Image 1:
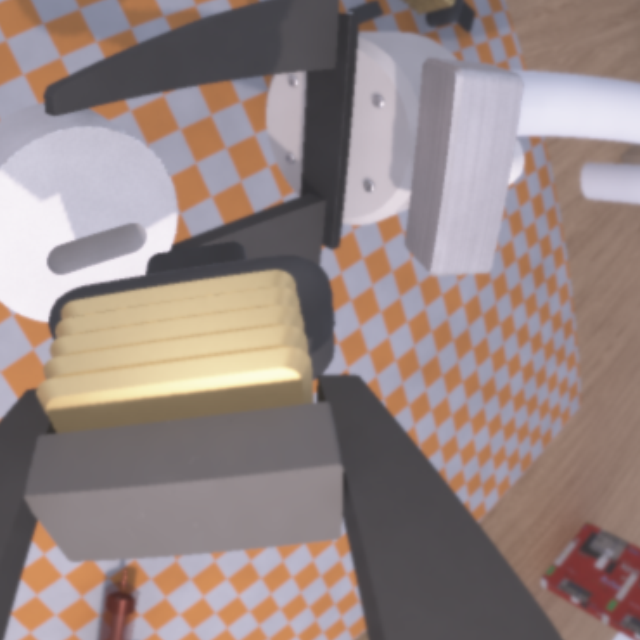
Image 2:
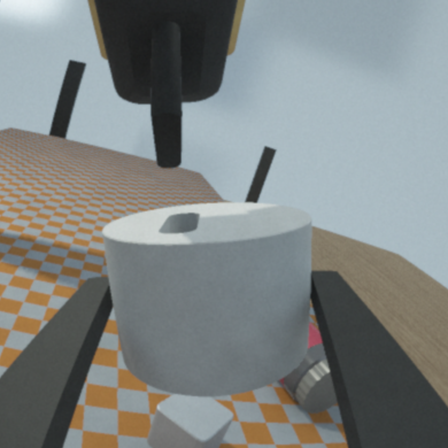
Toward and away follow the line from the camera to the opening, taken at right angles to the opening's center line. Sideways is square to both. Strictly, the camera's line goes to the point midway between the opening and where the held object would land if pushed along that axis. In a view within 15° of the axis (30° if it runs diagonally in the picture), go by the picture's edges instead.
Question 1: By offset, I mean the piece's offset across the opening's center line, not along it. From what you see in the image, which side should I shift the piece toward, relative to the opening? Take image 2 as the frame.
The right
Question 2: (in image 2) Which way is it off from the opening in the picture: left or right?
Left
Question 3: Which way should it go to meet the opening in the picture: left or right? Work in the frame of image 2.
Right
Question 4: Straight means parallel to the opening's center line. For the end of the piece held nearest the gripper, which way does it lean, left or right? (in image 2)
right
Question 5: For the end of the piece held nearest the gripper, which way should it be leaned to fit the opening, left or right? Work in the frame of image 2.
left
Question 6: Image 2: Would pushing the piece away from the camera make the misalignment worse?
No
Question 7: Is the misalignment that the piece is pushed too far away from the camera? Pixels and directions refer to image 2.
No
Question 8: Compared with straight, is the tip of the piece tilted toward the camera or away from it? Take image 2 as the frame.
The tip is tilted 26° toward the camera.
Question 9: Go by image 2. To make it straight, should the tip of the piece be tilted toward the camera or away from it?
The tip should be tilted 26° away from the camera.
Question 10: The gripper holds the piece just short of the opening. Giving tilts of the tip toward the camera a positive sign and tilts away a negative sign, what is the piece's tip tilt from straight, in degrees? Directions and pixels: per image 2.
+26°
